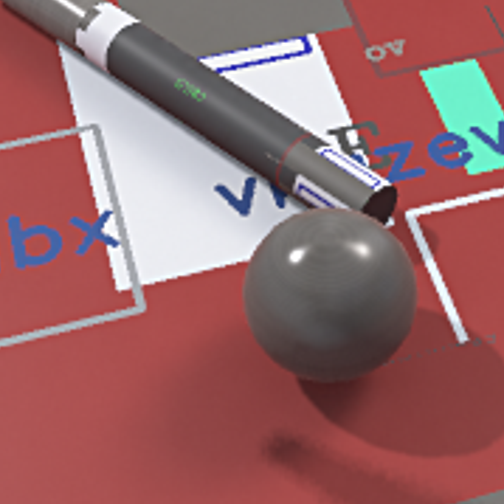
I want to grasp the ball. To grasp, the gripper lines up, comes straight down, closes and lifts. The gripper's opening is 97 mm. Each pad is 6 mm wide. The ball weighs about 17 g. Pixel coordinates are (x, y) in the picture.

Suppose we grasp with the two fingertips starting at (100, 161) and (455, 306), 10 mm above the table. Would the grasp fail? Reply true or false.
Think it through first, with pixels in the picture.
Way in: clear.
The fingers overlap it by 23 mm from their tips.
They only catch its edge, so the first finger pushes it aside.
Answer: true
